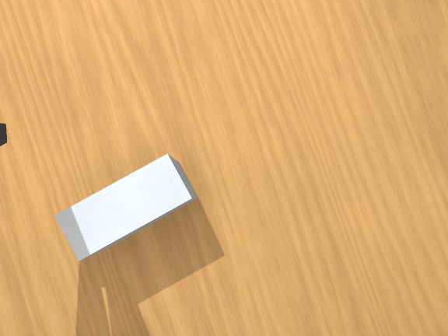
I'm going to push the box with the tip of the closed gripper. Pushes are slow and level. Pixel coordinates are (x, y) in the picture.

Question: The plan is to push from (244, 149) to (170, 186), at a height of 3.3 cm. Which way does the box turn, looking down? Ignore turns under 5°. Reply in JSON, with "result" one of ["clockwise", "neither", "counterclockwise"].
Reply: {"result": "neither"}
